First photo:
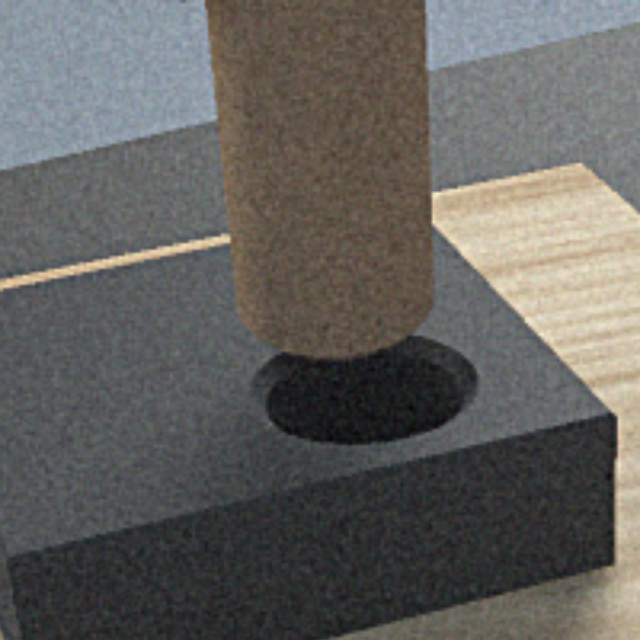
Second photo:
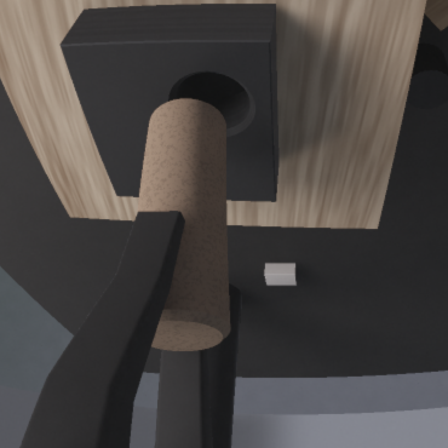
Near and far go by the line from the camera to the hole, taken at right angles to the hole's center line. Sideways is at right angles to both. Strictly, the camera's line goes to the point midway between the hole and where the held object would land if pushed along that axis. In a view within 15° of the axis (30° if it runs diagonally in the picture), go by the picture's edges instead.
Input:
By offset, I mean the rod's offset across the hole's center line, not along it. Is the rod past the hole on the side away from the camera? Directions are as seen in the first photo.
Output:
Yes
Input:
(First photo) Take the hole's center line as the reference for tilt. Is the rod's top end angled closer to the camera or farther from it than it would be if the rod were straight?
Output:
It's angled closer to the camera.
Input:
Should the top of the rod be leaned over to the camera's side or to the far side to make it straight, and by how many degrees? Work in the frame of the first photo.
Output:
To the far side, 7 degrees.
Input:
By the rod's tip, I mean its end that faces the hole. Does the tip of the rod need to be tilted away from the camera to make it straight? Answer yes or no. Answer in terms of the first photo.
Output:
no
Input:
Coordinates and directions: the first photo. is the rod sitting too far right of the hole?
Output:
no
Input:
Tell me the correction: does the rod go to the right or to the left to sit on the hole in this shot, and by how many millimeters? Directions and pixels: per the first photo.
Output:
To the right, 2.9 millimeters
